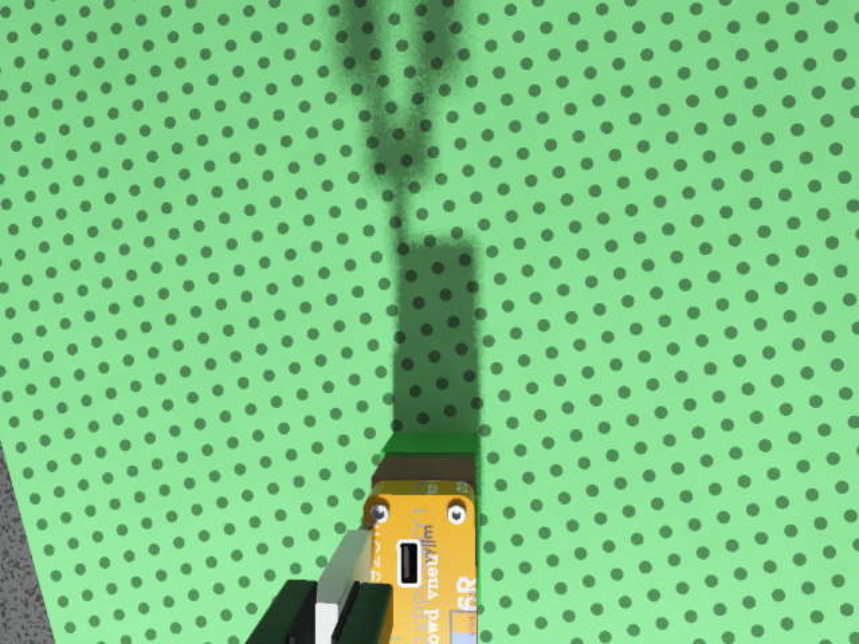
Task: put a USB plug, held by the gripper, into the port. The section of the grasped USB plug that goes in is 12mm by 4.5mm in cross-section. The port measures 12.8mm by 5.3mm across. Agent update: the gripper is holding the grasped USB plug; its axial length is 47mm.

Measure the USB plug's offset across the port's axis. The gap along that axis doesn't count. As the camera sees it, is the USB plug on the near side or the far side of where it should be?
the near side
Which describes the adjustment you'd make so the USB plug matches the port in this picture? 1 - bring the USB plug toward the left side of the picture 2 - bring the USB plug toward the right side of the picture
2
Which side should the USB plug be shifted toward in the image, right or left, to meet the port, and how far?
Right, 14.2 mm
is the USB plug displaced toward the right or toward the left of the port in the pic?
toward the left
